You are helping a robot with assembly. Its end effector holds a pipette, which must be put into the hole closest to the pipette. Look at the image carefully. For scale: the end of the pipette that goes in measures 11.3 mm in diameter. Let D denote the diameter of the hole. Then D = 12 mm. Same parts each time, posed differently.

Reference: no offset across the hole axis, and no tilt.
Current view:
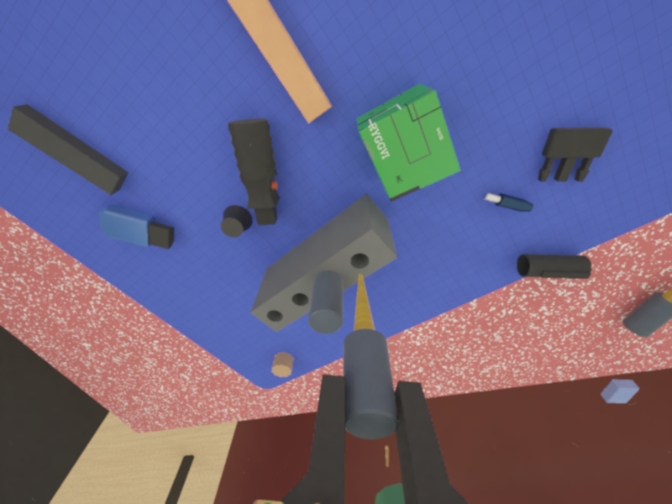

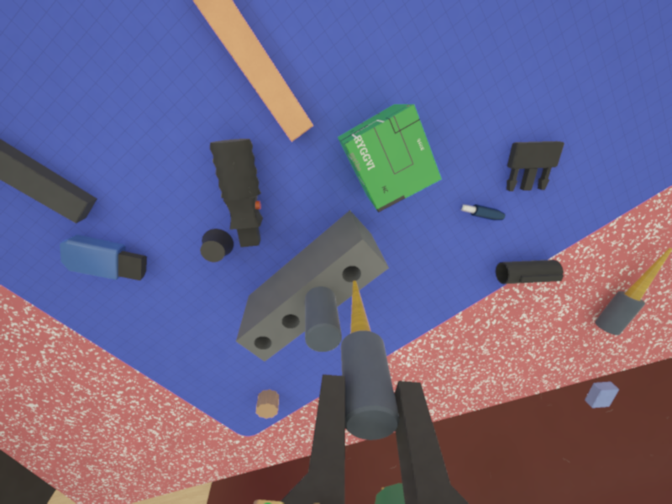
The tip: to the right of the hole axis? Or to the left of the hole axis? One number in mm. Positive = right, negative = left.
+0.4
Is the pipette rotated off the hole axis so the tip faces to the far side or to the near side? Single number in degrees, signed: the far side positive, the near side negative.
-2
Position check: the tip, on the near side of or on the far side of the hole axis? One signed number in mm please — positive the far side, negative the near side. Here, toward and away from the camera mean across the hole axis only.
+1.7
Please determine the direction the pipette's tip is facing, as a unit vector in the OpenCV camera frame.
[0.01, -0.49, 0.87]

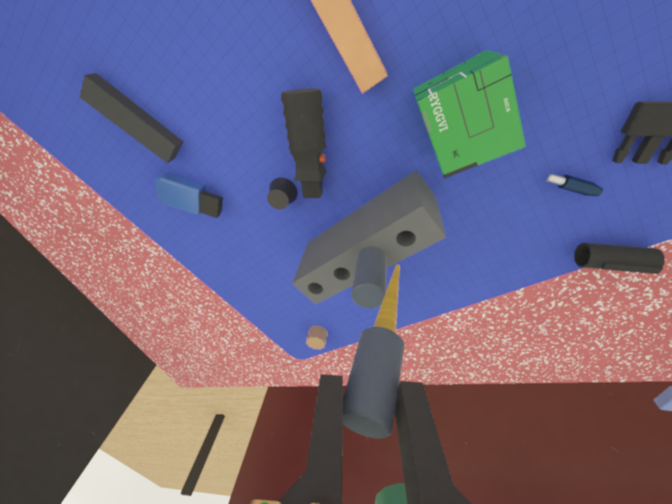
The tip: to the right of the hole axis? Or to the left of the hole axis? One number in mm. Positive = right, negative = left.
-5.3
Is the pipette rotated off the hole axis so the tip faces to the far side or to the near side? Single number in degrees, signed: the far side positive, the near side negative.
-3
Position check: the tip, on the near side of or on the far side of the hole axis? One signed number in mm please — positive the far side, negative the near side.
+1.6
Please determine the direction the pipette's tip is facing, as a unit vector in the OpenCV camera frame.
[0.31, -0.63, 0.71]

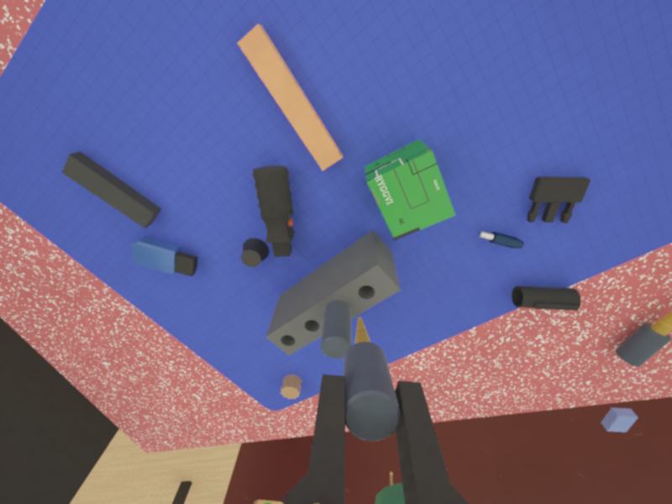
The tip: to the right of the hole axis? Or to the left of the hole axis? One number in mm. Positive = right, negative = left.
-5.4
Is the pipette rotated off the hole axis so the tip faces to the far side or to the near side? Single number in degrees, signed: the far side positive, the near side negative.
+19
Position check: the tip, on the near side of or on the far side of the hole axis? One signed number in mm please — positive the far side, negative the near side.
-1.2
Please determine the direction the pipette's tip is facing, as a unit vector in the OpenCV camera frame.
[0.06, -0.17, 0.98]

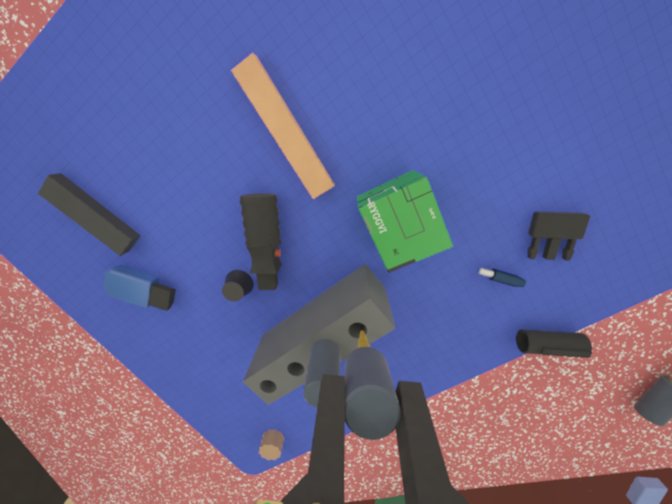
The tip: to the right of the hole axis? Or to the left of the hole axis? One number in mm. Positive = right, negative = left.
+2.7
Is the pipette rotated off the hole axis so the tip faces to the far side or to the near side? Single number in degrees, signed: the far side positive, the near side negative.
+18
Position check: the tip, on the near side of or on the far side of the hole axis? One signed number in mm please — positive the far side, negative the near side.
+0.5
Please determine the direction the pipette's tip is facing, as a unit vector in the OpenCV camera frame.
[0.08, -0.05, 1.00]

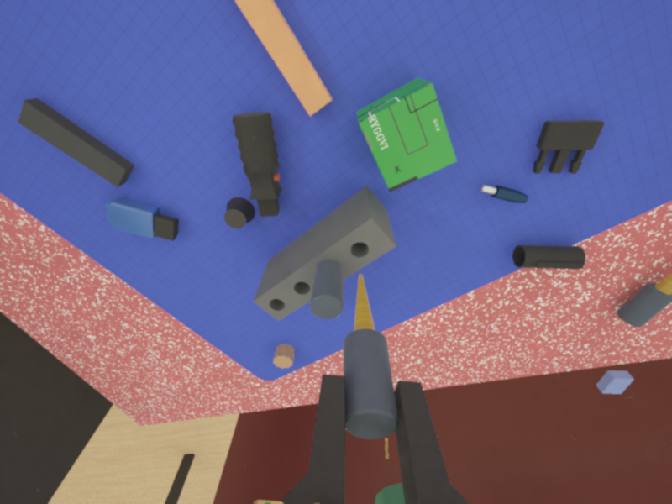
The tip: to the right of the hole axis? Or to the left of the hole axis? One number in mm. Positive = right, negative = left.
-0.4
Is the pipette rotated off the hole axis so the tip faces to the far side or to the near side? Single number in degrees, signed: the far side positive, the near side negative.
0
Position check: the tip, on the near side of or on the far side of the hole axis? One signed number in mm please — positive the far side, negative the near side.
+2.5
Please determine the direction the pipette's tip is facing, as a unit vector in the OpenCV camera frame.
[0.05, -0.55, 0.84]

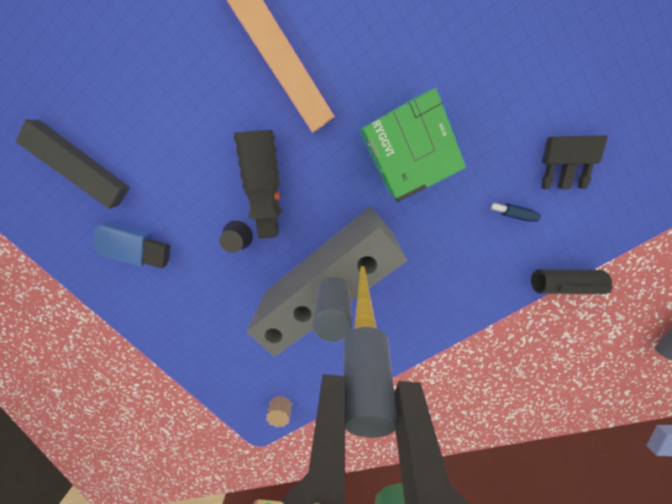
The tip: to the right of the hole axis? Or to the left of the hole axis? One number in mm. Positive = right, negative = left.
-2.8
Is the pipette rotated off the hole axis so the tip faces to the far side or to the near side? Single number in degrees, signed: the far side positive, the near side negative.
-16
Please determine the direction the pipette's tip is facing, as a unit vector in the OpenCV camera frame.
[0.06, -0.61, 0.79]

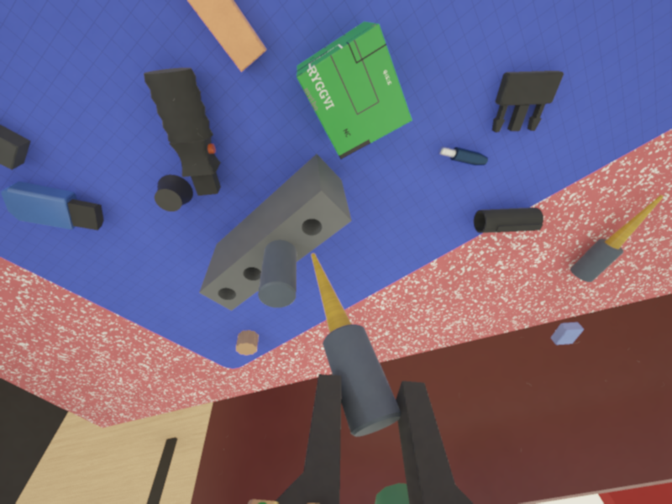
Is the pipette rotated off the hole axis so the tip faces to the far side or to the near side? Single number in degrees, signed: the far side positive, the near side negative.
-10
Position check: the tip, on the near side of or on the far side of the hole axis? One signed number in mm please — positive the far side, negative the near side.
+4.9
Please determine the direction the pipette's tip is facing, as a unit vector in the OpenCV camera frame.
[-0.30, -0.71, 0.63]
